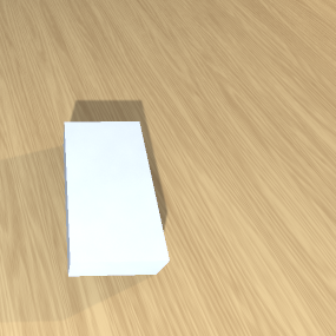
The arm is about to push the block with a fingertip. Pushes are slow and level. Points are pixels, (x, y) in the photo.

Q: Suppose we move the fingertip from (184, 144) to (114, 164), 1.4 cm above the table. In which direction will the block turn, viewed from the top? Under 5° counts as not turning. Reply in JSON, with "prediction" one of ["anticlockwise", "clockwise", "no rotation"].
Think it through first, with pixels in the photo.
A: In the photo, it goes mostly left.
The center of mass is at (106, 192).
The push's line passes above the center of mass.
Pushing left, above the center of mass, turns it counterclockwise.
Answer: {"prediction": "anticlockwise"}
